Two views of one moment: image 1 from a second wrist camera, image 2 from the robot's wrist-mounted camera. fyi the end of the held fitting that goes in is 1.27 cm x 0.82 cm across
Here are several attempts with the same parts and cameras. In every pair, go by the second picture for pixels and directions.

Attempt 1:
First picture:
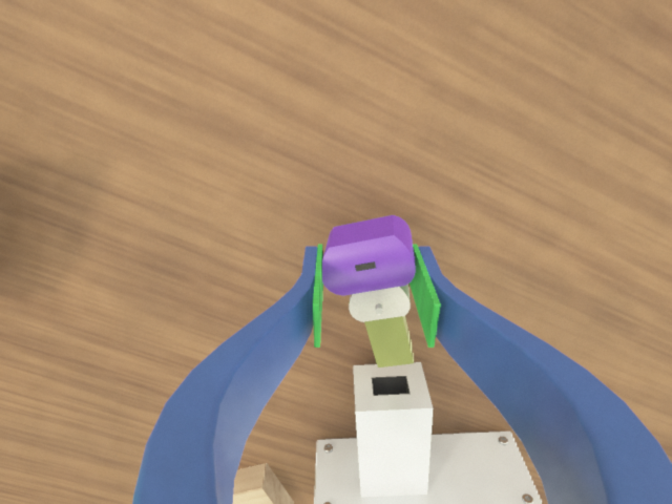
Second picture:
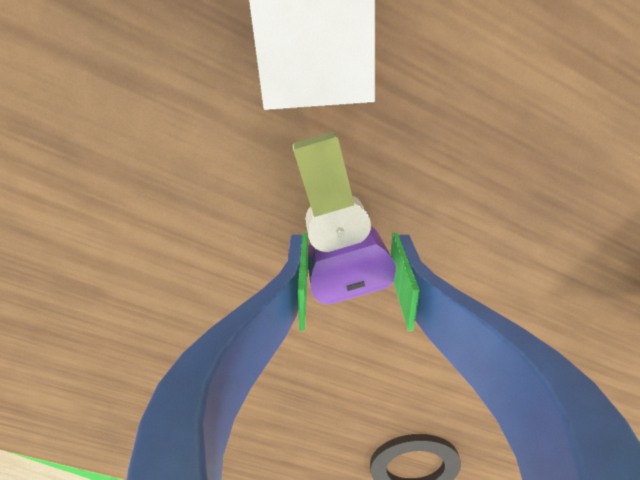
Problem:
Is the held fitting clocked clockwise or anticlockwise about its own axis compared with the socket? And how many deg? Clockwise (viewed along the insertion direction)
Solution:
6° clockwise
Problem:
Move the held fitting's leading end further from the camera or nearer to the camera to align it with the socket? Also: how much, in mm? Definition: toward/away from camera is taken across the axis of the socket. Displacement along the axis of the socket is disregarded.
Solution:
2.2 mm nearer
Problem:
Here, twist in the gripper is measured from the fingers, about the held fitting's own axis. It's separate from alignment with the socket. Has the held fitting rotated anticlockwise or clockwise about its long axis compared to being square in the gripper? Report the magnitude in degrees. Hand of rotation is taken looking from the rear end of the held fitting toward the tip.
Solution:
6° clockwise
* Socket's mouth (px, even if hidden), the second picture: (319, 98)
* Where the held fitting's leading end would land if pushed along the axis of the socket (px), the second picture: (310, 98)

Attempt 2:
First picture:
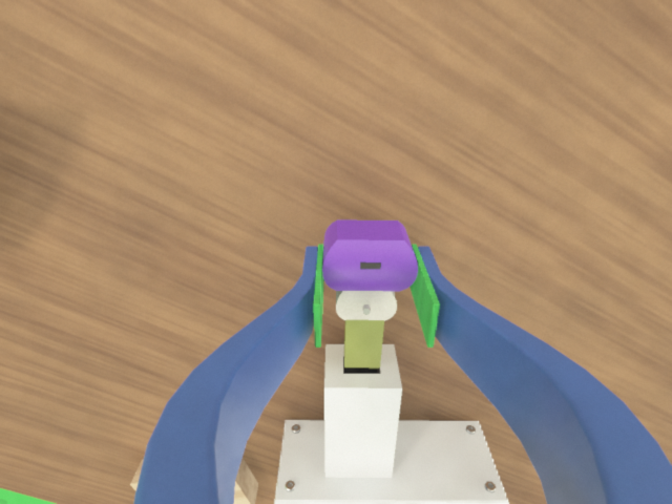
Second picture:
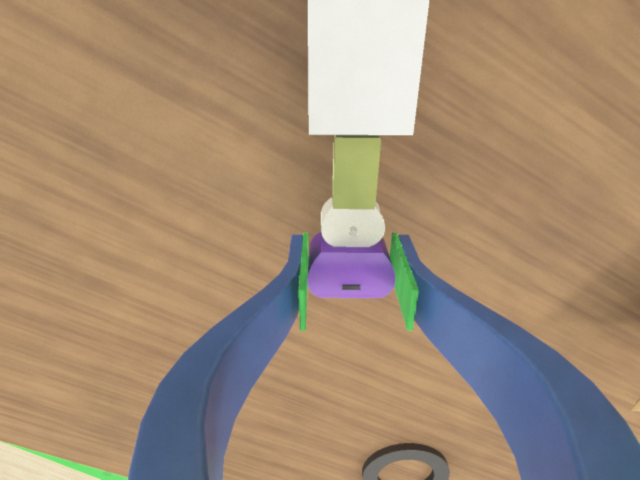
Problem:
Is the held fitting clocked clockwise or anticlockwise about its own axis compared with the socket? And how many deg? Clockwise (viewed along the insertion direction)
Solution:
0°
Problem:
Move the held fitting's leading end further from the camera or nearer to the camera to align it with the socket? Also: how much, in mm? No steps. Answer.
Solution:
0.1 mm further
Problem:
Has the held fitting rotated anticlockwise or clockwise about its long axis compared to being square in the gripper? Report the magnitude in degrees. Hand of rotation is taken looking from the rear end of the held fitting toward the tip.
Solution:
0°
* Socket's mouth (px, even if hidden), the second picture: (357, 125)
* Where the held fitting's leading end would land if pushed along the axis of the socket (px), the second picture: (357, 125)

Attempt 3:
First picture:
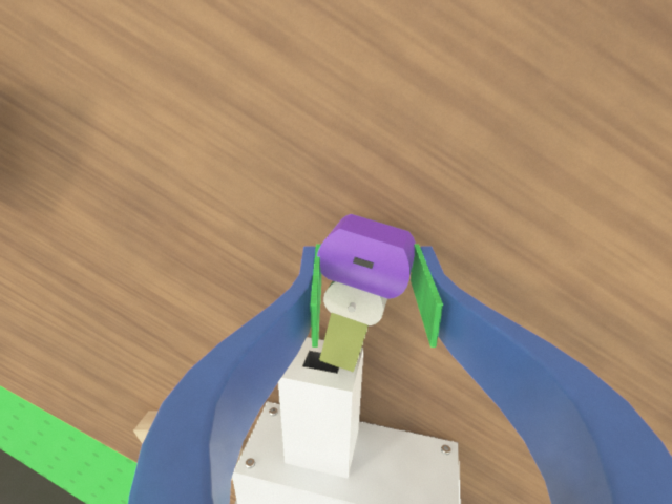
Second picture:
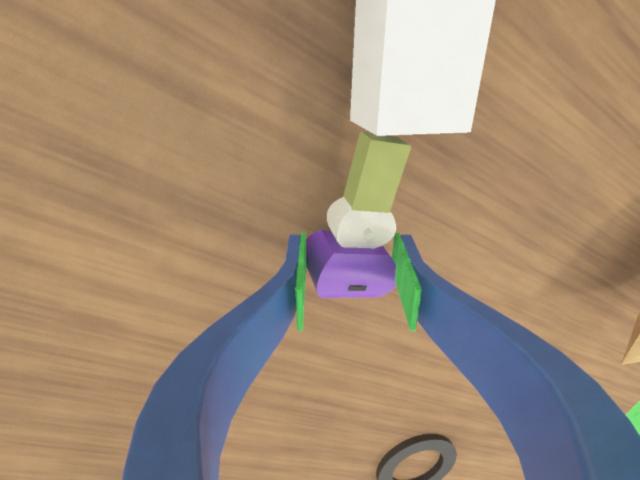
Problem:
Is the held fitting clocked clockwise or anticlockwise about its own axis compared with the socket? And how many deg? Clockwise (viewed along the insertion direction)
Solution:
3° clockwise
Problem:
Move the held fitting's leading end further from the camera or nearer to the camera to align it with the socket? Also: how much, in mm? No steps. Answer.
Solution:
3.1 mm further
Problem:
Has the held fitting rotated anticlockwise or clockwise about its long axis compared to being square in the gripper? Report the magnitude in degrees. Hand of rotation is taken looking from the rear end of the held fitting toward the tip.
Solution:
16° clockwise
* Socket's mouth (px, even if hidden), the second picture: (406, 125)
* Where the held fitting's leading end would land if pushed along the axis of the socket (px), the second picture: (386, 126)

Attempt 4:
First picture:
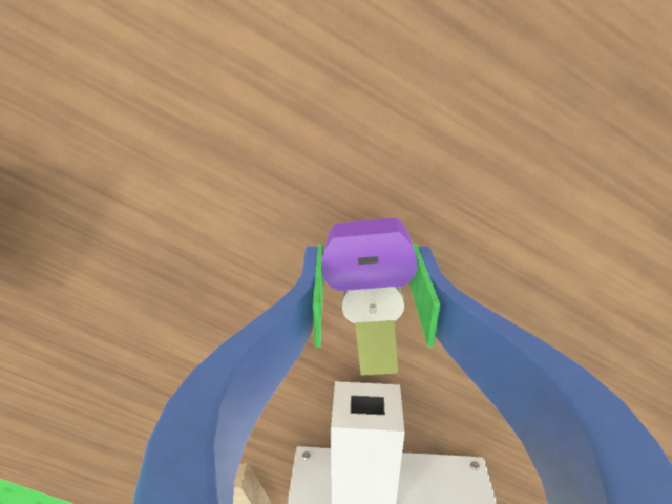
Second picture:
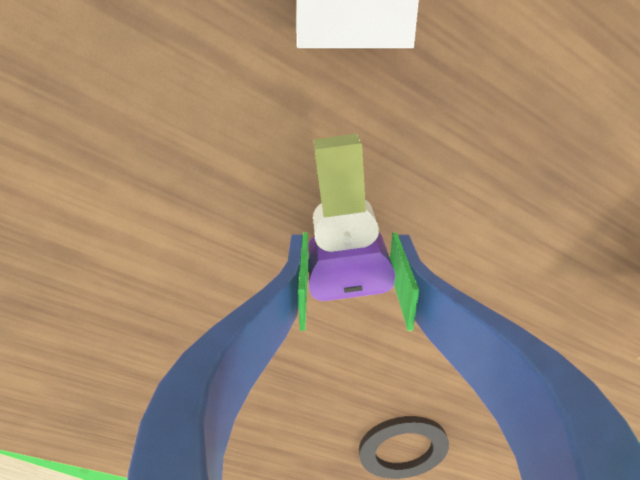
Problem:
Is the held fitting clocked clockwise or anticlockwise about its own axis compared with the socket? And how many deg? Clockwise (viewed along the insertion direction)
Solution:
0°
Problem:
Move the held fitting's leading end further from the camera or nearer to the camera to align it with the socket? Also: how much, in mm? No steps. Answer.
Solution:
3.6 mm further
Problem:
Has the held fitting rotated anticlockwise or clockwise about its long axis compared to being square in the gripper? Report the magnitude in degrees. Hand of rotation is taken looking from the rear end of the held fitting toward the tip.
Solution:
4° clockwise
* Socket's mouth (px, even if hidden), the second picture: (349, 46)
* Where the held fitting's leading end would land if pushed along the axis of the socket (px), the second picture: (338, 47)

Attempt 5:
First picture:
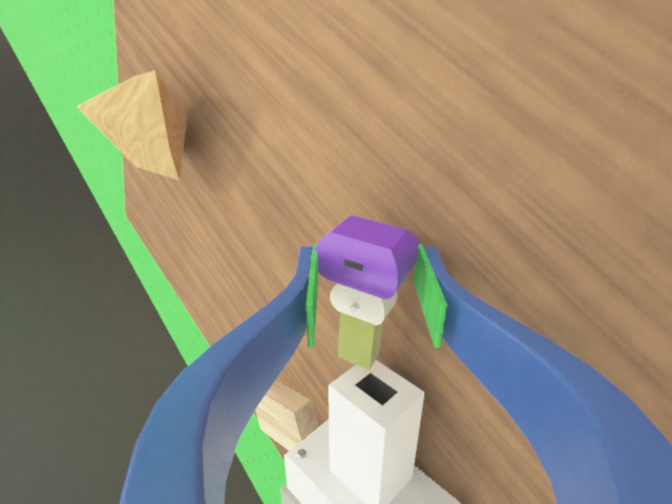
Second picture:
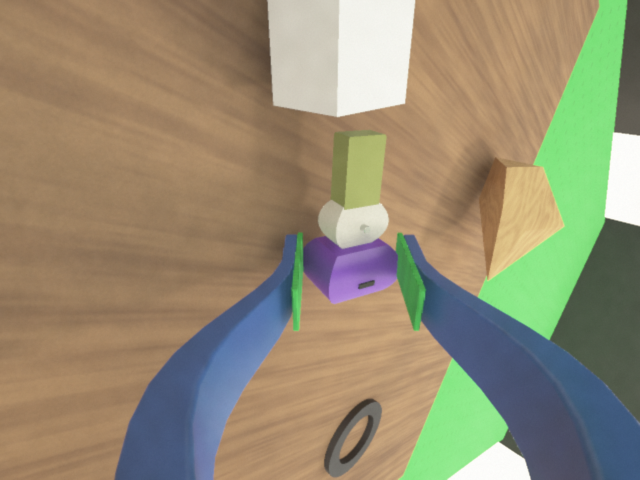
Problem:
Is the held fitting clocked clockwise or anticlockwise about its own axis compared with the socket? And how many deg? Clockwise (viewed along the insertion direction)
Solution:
17° anticlockwise
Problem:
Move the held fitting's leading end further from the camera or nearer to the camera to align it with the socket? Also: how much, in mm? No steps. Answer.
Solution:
7.1 mm nearer
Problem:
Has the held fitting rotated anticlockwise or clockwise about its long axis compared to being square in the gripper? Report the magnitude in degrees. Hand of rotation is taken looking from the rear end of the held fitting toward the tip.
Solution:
29° clockwise
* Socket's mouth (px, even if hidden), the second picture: (340, 104)
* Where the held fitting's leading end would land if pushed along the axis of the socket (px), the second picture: (361, 100)
